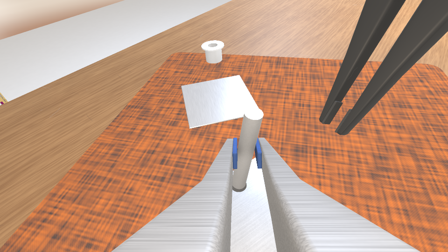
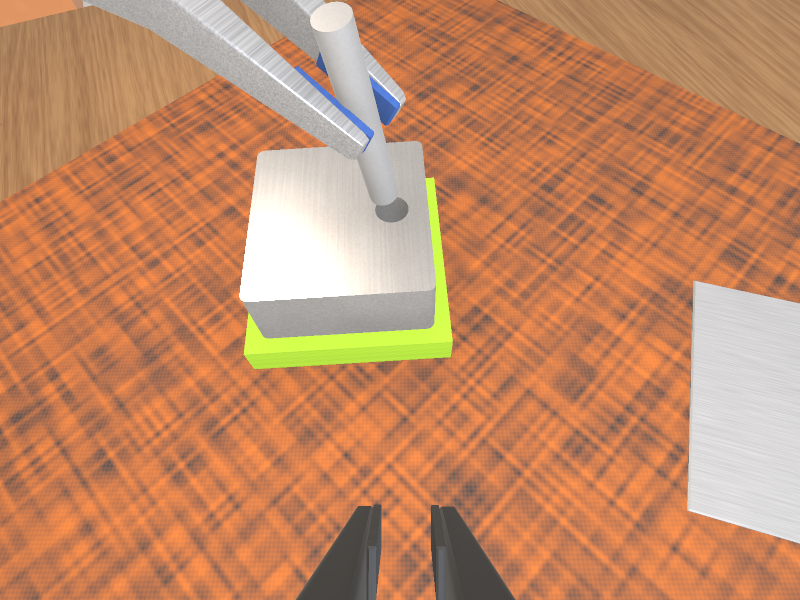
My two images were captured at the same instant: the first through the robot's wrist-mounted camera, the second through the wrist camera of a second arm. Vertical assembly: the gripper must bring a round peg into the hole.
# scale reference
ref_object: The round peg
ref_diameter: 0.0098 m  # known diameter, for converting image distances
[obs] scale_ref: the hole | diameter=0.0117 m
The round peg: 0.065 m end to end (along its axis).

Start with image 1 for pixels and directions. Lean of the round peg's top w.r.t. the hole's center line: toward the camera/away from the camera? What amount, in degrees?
Toward, 2.6°
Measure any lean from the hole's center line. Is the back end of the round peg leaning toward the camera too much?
Yes
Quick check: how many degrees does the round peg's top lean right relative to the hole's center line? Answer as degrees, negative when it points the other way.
8.2
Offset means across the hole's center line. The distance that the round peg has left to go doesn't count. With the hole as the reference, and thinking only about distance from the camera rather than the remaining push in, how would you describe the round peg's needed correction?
Further from the camera
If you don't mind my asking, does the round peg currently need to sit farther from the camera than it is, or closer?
farther
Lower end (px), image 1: [238, 182]
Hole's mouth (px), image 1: [238, 185]
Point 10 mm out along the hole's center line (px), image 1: [238, 176]
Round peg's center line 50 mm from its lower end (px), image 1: [249, 133]
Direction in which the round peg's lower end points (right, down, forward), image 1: [-0.07, 0.71, 0.70]
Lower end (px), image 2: [383, 193]
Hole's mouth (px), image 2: [391, 209]
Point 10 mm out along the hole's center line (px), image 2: [390, 189]
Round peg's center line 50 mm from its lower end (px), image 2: [348, 72]
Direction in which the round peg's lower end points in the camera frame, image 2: [0.15, 0.41, 0.90]
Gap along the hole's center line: 7 mm
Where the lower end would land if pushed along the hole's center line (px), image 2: [385, 206]
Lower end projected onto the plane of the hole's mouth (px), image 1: [238, 188]
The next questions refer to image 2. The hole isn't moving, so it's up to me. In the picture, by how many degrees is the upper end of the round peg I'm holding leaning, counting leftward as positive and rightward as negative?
6.9°
